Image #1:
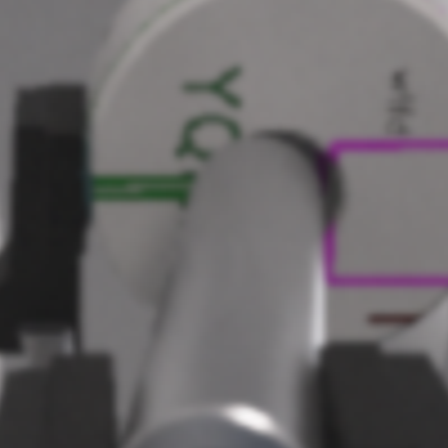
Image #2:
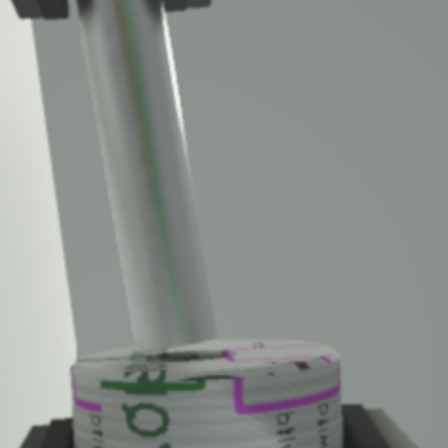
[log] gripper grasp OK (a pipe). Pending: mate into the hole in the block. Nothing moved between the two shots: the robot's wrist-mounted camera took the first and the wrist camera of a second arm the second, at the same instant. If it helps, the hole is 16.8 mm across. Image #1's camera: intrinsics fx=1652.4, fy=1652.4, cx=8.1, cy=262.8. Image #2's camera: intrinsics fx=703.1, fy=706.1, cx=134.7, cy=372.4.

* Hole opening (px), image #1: x=276, y=197
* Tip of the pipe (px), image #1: x=256, y=199
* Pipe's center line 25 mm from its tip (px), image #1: x=247, y=258
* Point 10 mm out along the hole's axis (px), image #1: x=283, y=223
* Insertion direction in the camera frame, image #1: [0.06, -0.36, 0.93]
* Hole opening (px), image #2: x=191, y=355
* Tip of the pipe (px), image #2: x=176, y=345
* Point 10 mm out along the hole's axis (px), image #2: x=188, y=305
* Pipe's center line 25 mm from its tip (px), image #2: x=155, y=220
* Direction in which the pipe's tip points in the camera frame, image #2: [0.17, 0.98, 0.07]
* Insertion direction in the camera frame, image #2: [0.06, 0.99, 0.14]
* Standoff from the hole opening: 2.2 mm
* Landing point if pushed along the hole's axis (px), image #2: x=177, y=355
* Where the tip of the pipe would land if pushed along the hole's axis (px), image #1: x=254, y=193

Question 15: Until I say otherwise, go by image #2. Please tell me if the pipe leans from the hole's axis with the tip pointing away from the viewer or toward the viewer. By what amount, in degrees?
Toward, 3 degrees

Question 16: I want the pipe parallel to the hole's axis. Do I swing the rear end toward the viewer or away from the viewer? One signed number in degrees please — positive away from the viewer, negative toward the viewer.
-3

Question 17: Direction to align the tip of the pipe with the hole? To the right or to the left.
Right

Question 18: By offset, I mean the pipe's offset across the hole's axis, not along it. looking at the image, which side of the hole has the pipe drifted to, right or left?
left
